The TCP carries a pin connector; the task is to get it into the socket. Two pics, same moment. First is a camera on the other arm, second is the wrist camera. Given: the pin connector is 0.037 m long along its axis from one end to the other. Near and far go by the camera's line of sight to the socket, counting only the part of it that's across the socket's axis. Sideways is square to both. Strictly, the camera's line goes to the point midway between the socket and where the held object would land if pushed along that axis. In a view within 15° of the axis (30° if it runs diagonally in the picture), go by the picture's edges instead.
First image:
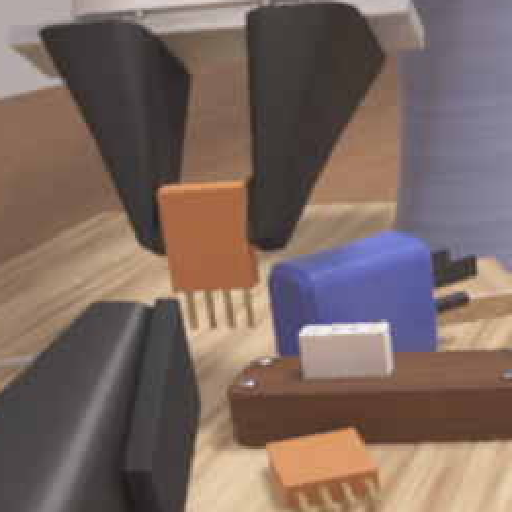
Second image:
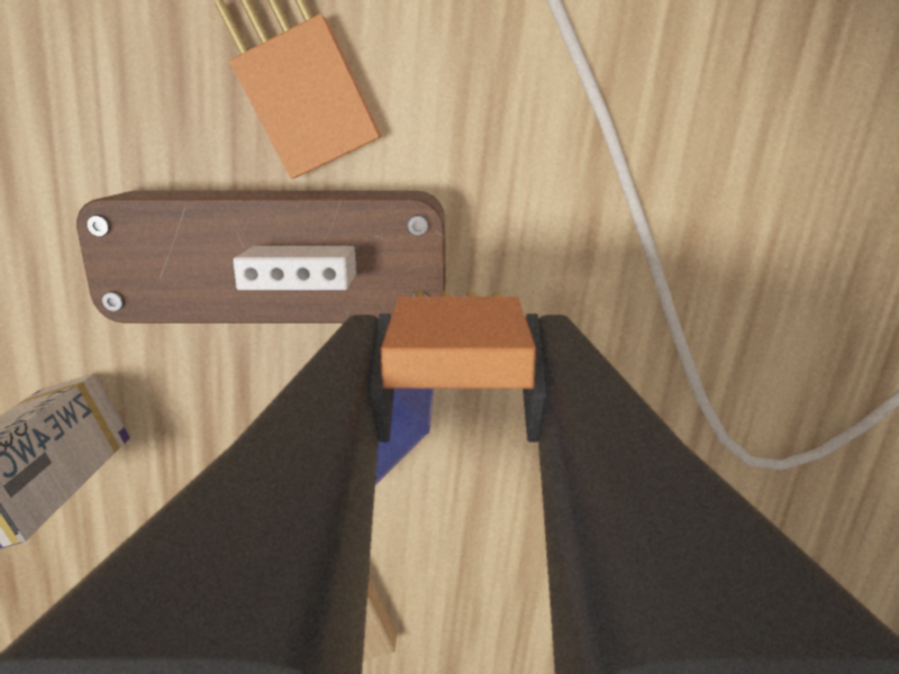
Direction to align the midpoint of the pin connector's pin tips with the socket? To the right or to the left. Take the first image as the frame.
Right
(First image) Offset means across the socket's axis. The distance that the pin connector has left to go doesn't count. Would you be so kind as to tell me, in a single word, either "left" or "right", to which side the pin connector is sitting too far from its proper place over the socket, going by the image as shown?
left
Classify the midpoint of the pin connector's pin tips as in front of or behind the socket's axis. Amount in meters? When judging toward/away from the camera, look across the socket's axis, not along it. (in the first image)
0.014 m behind
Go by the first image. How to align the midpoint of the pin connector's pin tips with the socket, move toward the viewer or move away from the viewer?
Toward
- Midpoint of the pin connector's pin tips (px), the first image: (222, 327)
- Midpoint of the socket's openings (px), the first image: (343, 328)
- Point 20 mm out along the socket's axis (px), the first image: (334, 250)
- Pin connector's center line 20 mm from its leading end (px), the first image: (211, 252)
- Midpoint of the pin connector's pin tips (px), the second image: (458, 295)
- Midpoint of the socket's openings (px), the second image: (290, 274)
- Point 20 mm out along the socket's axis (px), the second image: (258, 304)
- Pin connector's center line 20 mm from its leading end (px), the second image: (458, 328)
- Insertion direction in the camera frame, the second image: [0.00, -0.33, 0.95]
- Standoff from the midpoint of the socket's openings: 0.000 m
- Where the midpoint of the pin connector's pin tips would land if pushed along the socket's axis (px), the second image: (458, 295)
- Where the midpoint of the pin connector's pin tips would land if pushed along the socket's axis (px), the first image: (222, 328)
